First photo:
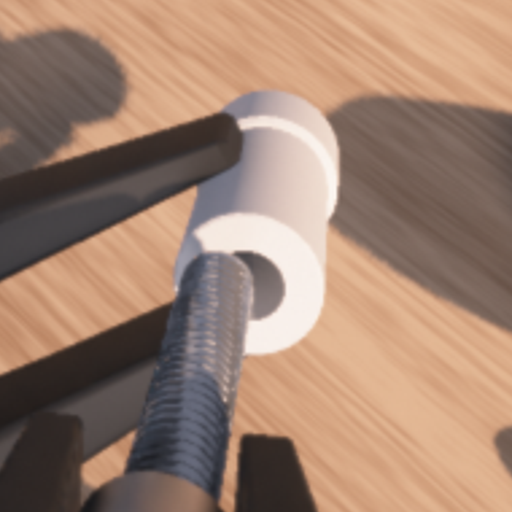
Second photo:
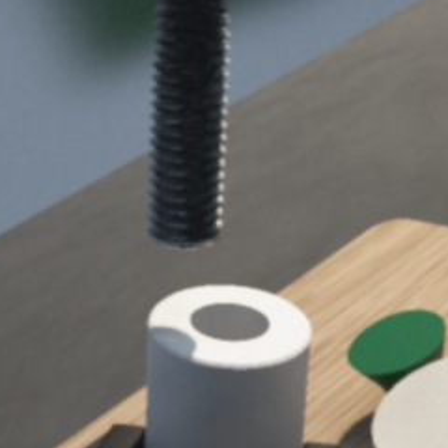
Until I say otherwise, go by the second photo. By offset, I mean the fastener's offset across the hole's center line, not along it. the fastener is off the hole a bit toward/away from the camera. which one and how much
away, 1 mm
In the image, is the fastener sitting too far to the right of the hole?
No
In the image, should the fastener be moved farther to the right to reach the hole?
Yes
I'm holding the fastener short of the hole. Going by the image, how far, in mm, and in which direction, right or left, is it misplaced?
7 mm, left
